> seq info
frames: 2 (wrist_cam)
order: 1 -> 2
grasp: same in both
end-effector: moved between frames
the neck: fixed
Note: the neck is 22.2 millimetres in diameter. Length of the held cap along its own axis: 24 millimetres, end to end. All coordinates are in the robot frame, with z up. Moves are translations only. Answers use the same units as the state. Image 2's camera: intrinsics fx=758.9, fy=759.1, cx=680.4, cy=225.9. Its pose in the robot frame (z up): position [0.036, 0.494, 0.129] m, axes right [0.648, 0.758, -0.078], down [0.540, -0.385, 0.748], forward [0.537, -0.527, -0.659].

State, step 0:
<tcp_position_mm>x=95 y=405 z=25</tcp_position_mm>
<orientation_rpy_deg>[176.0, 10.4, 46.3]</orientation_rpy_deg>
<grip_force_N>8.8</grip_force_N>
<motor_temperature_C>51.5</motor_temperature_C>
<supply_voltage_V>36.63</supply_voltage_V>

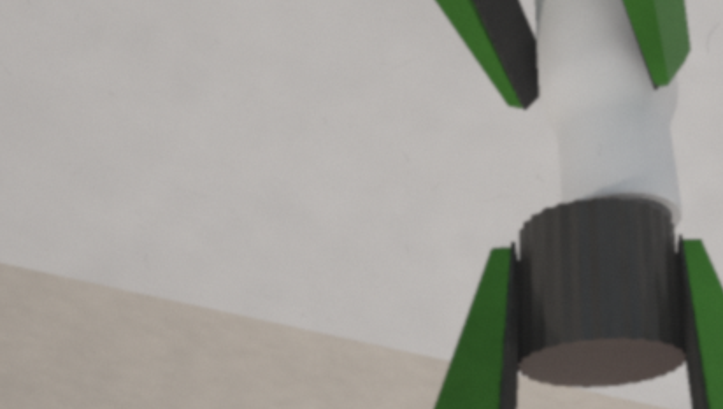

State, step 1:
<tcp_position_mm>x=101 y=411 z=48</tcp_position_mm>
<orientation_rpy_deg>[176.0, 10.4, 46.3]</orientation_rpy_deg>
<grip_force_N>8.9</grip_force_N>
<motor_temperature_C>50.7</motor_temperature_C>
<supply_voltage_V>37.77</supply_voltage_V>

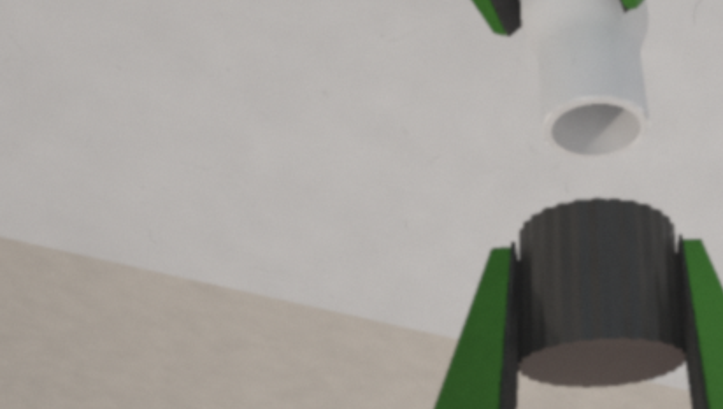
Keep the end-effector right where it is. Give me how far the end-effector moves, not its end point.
x=0 y=0 z=0
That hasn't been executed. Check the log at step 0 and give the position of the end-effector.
x=95 y=405 z=25
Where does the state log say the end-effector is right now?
x=101 y=411 z=48
